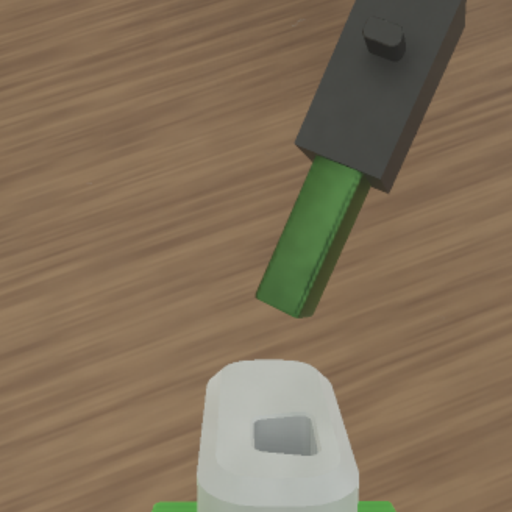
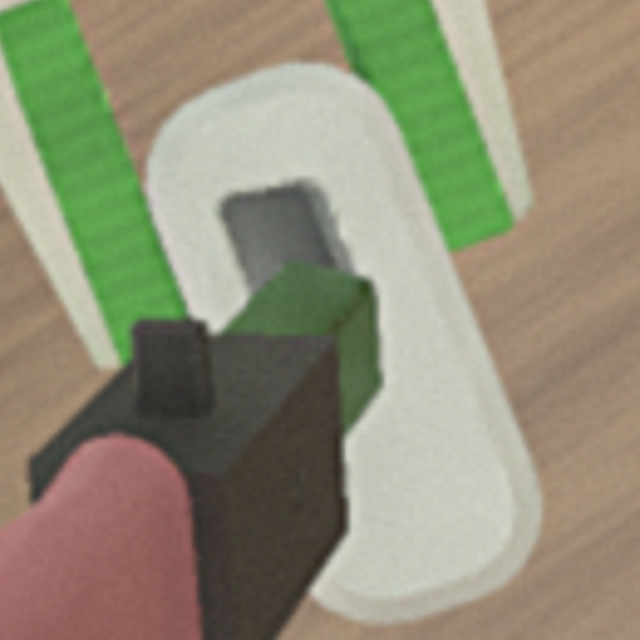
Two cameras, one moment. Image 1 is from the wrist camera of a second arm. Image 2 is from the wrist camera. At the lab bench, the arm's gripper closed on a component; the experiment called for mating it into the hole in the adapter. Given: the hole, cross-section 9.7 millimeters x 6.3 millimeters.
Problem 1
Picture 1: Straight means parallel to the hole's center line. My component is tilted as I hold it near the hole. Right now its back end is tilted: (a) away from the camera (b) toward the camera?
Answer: a
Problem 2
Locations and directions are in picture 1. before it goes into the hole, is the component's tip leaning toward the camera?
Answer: yes
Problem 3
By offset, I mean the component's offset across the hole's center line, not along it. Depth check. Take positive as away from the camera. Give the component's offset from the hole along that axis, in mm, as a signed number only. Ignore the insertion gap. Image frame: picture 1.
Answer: +4
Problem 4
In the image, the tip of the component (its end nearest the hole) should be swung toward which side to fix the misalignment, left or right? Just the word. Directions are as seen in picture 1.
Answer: right
